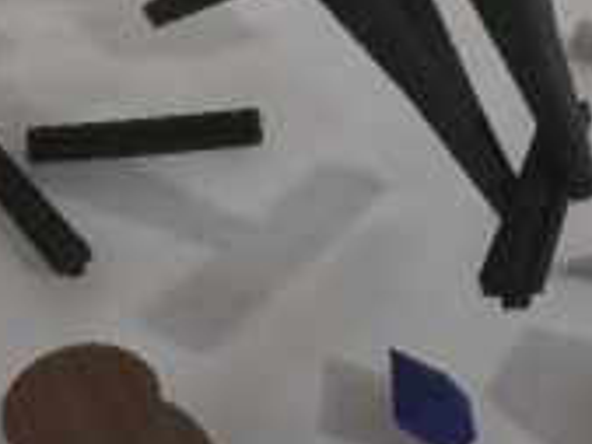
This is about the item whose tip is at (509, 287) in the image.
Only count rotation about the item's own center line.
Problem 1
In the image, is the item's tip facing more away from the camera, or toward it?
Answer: Toward

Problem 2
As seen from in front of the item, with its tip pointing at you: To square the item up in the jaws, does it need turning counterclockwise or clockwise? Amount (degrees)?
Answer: 10° counterclockwise
